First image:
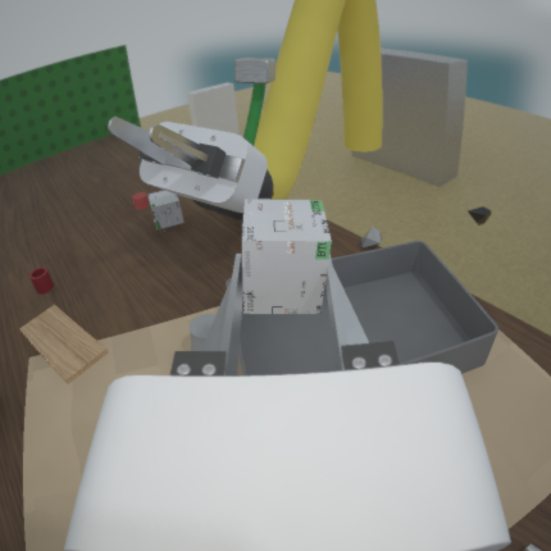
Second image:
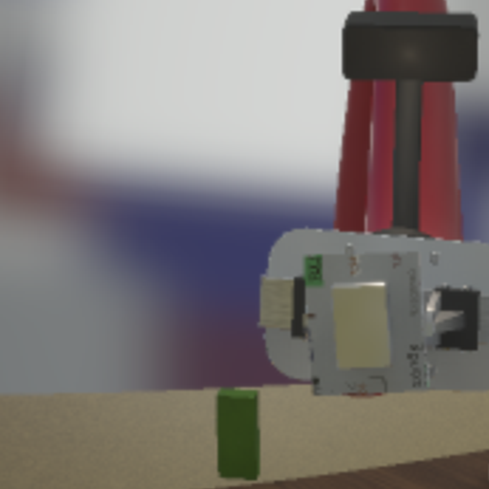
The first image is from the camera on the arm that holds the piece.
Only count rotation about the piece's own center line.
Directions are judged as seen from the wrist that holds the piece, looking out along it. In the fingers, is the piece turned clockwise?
yes
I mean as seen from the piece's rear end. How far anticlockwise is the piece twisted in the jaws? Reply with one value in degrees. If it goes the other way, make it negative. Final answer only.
-6
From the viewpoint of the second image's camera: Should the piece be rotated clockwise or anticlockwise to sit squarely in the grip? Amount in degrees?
clockwise, 6°
